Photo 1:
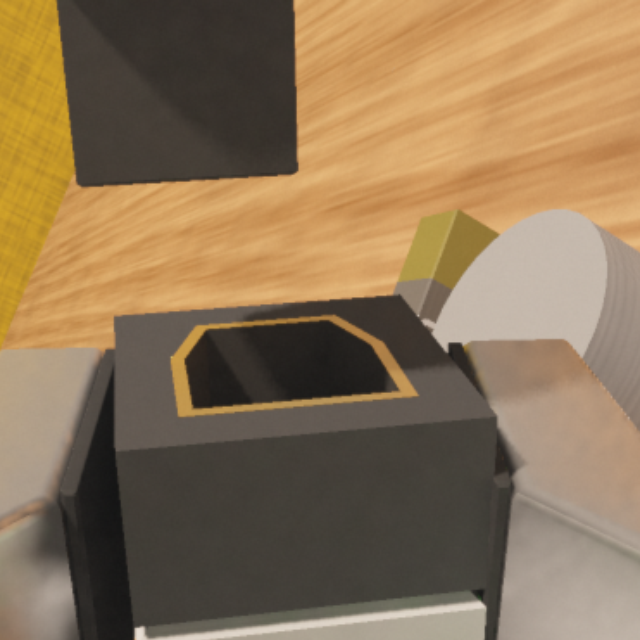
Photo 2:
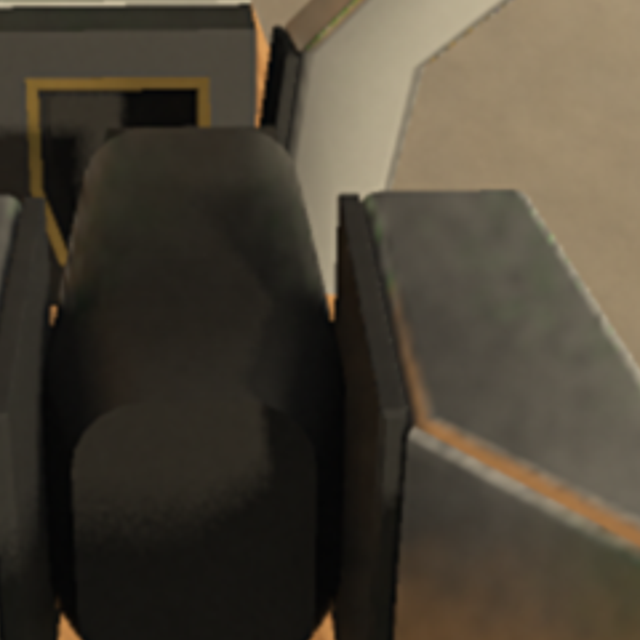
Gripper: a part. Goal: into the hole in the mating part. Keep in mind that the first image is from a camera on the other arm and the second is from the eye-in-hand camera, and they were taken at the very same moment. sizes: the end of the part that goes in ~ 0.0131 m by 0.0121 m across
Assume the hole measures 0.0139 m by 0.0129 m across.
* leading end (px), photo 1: (181, 159)
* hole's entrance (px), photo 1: (281, 359)
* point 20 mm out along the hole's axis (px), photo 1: (271, 43)
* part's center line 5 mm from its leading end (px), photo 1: (176, 72)
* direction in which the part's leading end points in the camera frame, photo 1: [0.03, 0.91, 0.42]
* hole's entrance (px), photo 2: (120, 172)
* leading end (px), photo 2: (191, 213)
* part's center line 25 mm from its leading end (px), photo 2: (192, 338)
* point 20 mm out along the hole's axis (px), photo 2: (109, 250)
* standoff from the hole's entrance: 13.7 mm
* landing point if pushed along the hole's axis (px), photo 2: (190, 163)
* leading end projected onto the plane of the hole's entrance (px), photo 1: (196, 370)
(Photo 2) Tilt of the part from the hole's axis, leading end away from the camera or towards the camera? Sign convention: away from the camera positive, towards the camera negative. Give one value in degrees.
0
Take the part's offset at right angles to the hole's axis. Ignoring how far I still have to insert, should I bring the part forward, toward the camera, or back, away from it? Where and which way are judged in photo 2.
I should bring it back.
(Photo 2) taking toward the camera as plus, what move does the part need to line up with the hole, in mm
-1.1 mm
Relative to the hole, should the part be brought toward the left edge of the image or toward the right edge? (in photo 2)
It should be brought toward the left edge.
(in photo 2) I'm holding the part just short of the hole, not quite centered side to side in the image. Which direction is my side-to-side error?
Rightward.
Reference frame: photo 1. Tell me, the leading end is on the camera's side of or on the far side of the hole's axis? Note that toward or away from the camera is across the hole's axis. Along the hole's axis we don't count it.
camera's side
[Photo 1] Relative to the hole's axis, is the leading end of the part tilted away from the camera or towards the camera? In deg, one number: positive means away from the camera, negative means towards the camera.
0
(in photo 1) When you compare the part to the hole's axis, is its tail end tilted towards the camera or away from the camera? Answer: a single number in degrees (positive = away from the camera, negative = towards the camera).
0
